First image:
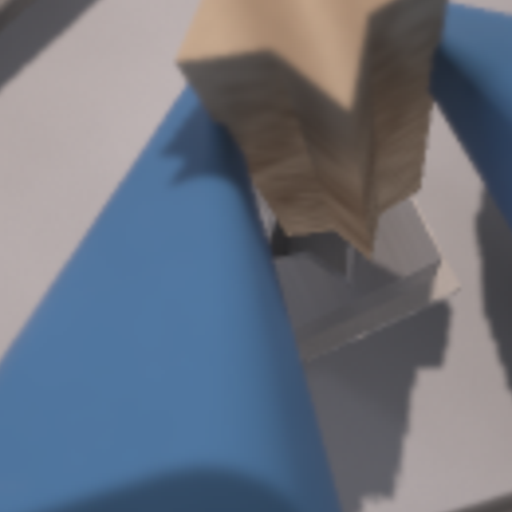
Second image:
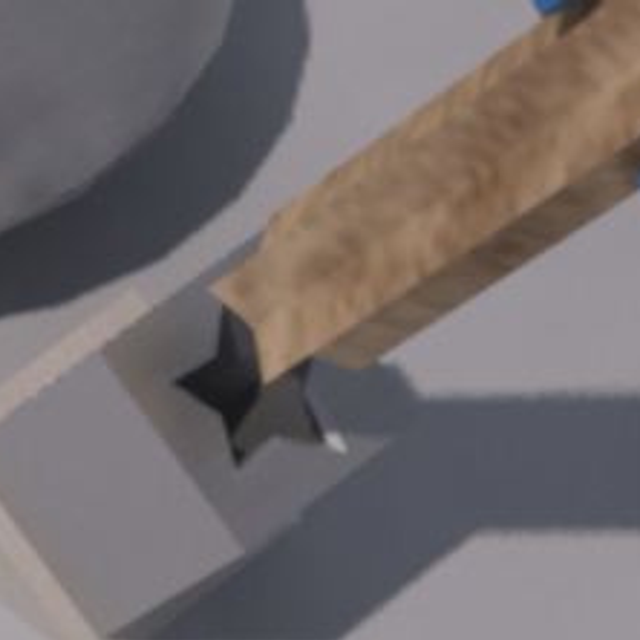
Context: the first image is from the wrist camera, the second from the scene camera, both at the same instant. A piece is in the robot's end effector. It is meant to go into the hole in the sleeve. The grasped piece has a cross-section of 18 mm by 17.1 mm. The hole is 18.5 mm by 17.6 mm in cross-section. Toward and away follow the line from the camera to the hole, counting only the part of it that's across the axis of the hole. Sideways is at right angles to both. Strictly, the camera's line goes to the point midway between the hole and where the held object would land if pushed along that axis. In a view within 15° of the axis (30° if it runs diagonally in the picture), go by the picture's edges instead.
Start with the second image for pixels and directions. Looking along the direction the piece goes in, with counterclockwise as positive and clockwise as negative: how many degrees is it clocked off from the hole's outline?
-6.8°
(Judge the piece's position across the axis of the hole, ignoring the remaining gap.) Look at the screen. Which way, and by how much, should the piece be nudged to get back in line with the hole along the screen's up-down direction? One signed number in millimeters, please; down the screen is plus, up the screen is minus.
+4.8 mm
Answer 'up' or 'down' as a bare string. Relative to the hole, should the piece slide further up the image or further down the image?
down
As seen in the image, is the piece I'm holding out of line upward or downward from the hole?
upward
